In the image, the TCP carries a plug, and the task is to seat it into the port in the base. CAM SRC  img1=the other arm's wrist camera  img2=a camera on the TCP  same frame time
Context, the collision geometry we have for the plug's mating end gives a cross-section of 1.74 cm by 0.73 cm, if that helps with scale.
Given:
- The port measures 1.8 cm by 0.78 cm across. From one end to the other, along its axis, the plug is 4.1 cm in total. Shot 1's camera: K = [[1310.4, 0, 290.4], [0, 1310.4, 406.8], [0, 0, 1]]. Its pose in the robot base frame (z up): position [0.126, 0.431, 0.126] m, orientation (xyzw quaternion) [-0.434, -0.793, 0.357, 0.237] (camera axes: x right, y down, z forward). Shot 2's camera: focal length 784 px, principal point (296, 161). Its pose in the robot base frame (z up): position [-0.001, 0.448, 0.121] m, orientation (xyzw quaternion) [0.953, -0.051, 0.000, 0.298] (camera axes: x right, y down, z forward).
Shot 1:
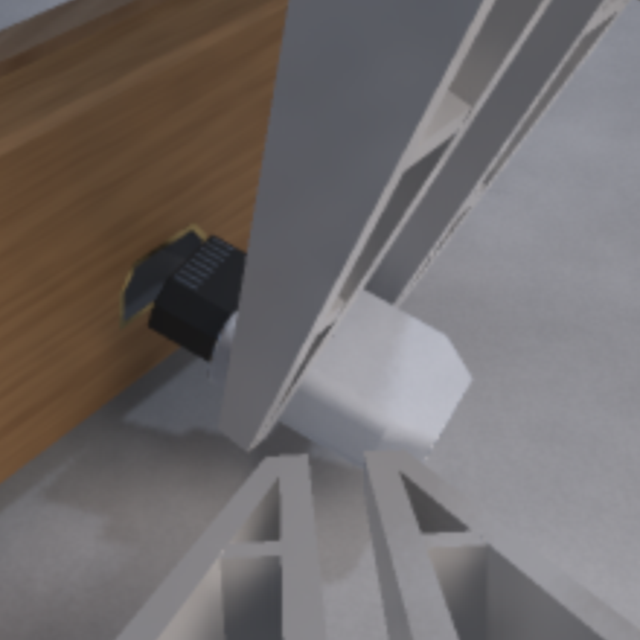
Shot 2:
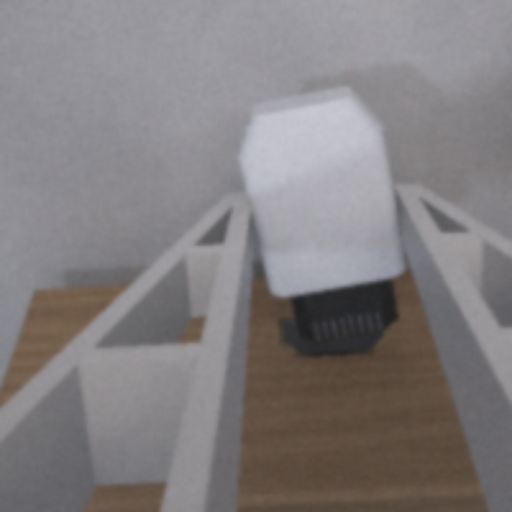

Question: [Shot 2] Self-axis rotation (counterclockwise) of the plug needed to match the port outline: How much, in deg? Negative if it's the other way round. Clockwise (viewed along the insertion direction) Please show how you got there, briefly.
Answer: Across its leading end, its midline runs from (299, 334) to (398, 317)
Matched to the port, that would run from (299, 334) to (398, 317)
So it's rolled about 0°
So: 0

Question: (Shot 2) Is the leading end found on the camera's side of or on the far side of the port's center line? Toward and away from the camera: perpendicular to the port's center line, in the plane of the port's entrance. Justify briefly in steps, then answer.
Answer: Shot 2: leading end at (348, 325), port at (333, 335)
Shot 1: leading end at (183, 274), port at (164, 270)
Let g be the gap along the axis, d the offset away from shot 2's camera, and s the offset to the right in shot 2
s ≈ 2.7 mm
In shot 2 it looks 1.5 mm out along the axis: 0.68 g + 0.73 d - 0.01 s = 1.5
In shot 1 it looks -0.7 mm across the axis (down is positive): 0.81 d + 0.59 s = -0.7
Solving: g = 5.3 mm, d = -2.8 mm
So: camera's side

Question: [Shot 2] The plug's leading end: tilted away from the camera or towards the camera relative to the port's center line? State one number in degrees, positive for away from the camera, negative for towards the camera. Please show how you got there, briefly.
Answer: If it were straight, the plug would be seen about 43° from end-on
It's seen about 58° from end-on
Its rear end leans 58 - 43 = 15° away from the camera, so its leading end points towards the camera
So: -15

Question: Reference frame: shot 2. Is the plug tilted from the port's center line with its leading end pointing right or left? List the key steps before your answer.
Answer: Leading end at (348, 325)
30 mm back along its center line: (315, 166)
If it were straight, that would be at (348, 185)
The difference has a component of 33.1 px left
At about 6.46 px/mm, that's 33.1 / 6.46 = 5.1 mm
Its rear end leans asin(5.1 / 30) = 10° that way, so its leading end points right
So: right
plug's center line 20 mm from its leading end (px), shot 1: (310, 346)
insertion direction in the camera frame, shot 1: [-0.83, -0.40, 0.40]
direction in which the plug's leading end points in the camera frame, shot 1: [-0.86, -0.50, 0.12]
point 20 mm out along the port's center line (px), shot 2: (332, 250)
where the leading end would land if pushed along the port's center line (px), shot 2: (348, 347)
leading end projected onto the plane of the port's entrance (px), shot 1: (152, 260)

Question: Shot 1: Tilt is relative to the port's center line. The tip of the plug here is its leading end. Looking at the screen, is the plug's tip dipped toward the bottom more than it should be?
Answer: No

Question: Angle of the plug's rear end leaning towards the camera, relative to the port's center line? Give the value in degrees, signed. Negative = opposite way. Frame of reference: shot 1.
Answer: -16
